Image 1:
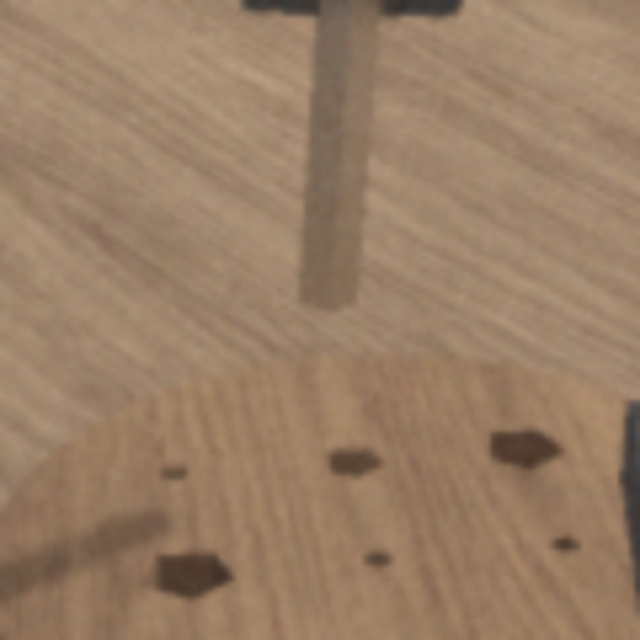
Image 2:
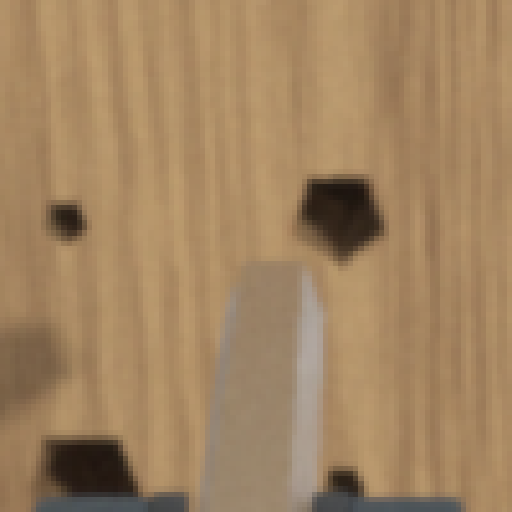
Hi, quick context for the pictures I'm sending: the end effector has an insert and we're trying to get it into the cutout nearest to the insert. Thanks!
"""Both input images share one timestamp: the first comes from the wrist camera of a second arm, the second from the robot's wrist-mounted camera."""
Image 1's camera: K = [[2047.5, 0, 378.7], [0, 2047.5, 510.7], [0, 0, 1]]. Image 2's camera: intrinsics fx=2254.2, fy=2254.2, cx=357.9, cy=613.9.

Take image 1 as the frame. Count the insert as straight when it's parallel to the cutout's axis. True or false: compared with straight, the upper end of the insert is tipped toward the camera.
True

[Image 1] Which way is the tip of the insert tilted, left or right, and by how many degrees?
Left, 4 degrees

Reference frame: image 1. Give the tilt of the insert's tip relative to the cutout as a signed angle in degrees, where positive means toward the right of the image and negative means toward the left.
-4°

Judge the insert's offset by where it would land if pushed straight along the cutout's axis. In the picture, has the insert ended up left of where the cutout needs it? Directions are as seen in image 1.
Yes

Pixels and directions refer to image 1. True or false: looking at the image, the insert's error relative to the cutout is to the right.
False

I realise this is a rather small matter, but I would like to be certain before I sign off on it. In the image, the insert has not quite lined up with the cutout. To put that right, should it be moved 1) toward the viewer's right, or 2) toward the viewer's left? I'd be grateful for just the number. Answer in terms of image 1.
1

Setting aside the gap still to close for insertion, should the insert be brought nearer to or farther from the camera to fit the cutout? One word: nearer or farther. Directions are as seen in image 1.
farther

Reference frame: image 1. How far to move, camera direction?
1.5 mm away from the camera.

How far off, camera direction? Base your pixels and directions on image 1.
1.5 mm too close to the camera.
